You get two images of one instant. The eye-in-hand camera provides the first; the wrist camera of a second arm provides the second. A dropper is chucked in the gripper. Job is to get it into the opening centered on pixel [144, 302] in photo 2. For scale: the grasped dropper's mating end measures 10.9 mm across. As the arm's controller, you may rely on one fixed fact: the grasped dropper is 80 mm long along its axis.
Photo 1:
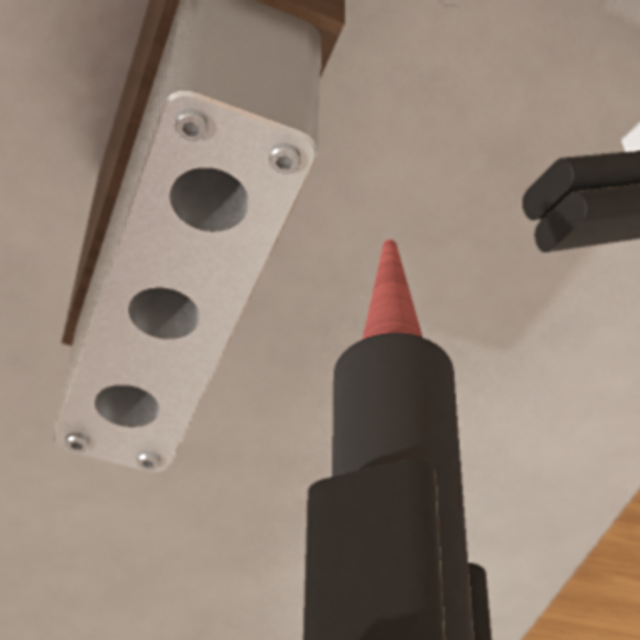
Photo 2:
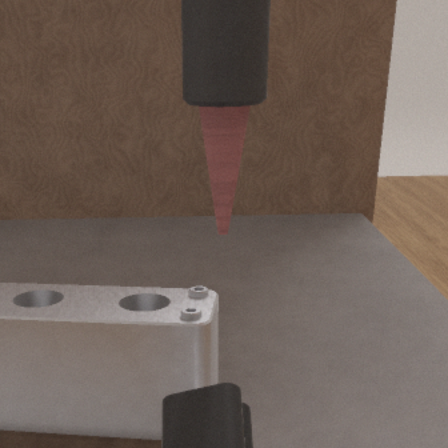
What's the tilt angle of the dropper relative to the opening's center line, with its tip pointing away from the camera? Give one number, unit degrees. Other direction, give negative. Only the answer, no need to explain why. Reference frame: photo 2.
0
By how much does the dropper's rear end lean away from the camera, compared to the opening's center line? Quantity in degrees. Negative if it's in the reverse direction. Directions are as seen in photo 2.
0
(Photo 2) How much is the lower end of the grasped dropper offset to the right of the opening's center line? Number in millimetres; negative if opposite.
19.7
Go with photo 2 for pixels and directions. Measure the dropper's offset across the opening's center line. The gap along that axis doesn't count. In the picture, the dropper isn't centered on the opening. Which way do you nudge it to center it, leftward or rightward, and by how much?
Leftward, 19.7 mm
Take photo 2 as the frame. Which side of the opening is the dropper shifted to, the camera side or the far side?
The camera side, 27.8 mm.
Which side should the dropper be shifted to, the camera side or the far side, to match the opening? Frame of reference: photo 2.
The far side, 27.8 mm.
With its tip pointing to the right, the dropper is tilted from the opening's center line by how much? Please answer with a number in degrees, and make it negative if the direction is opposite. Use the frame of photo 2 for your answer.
0
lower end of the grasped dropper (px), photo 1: (389, 244)
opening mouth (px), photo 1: (209, 200)
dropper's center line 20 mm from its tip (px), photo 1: (392, 334)
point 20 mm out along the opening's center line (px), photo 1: (200, 275)
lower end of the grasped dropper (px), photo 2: (222, 233)
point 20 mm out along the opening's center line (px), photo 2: (141, 230)
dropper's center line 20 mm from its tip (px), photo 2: (224, 140)
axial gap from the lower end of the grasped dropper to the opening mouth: 26.3 mm
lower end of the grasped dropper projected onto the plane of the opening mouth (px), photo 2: (221, 340)
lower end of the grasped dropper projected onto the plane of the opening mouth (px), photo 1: (386, 143)
